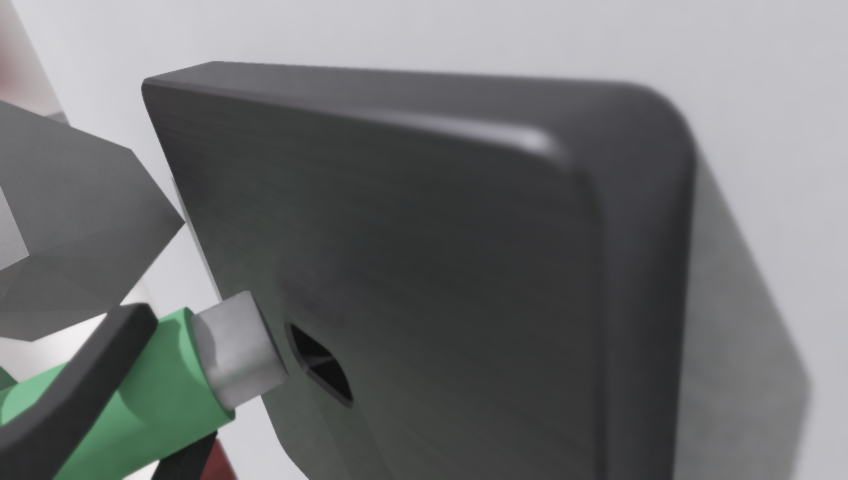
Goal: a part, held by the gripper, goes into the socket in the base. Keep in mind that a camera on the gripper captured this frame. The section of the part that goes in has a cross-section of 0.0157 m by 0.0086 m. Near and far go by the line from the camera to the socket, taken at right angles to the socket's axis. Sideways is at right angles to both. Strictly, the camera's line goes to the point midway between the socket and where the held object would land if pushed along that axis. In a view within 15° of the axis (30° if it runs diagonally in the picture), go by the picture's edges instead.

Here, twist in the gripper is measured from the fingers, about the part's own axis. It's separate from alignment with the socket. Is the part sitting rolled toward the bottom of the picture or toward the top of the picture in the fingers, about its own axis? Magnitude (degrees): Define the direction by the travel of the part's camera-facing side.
down, 8 deg
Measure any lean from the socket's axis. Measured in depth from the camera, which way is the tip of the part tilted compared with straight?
Toward the camera
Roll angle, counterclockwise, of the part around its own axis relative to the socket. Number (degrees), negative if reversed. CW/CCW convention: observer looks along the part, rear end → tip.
-8
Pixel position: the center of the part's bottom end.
(269, 332)
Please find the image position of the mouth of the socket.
(316, 363)
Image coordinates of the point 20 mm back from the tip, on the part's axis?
(128, 401)
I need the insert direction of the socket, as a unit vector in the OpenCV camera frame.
[0.73, -0.42, 0.54]
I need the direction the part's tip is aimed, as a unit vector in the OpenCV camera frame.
[0.87, -0.42, 0.26]
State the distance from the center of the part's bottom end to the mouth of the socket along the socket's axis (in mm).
4.4 mm
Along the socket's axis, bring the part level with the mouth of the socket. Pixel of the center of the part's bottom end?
(295, 317)
